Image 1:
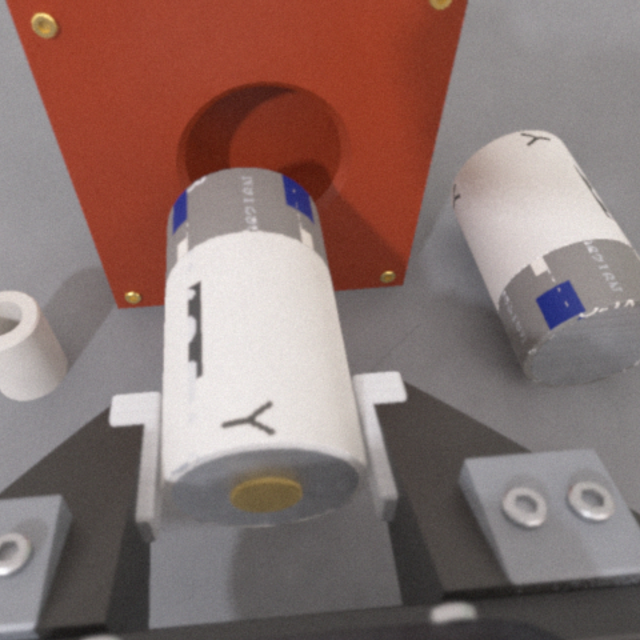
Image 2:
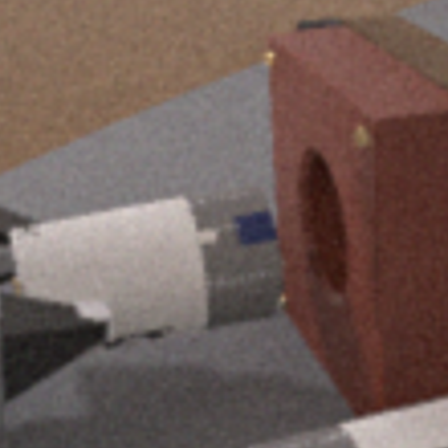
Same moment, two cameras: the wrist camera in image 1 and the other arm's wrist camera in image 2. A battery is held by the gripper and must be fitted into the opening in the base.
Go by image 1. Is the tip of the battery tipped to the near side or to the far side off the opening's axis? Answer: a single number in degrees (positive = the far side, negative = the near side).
0
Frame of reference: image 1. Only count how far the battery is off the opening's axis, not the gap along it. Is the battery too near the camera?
No
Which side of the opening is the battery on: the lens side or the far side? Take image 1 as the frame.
the far side
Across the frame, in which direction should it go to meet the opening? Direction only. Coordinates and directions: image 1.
right
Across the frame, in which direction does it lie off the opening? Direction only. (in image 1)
left
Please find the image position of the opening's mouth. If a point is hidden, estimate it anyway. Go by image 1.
(264,166)
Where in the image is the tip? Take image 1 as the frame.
(243,230)
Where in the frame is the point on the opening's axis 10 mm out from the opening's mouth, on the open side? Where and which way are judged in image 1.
(268,195)
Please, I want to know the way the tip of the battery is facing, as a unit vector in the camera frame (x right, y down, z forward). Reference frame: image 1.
[-0.08, -0.81, 0.58]
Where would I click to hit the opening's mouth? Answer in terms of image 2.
(322,225)
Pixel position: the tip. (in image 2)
(265,250)
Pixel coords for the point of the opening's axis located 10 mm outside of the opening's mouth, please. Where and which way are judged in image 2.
(282,232)
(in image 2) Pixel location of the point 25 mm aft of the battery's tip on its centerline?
(167,269)
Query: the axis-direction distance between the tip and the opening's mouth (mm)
13.0
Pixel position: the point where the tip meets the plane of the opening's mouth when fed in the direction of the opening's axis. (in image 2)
(315,241)
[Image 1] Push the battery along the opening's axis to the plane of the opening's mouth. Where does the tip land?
(240,192)
